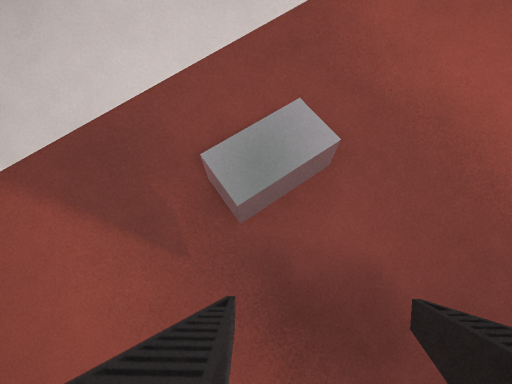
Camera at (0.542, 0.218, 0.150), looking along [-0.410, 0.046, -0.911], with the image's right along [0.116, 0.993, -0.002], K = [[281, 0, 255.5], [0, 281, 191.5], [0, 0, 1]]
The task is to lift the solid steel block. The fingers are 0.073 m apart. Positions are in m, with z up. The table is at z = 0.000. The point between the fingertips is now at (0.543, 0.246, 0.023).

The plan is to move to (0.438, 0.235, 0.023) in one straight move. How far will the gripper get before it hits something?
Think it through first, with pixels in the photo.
Path of the gripper's tip: (322, 312) to (264, 115)
Height above the table: 0.023 m to 0.023 m
After 0.061 m, a finger hits the solid steel block at (211, 170).
Answer: About 0.061 m
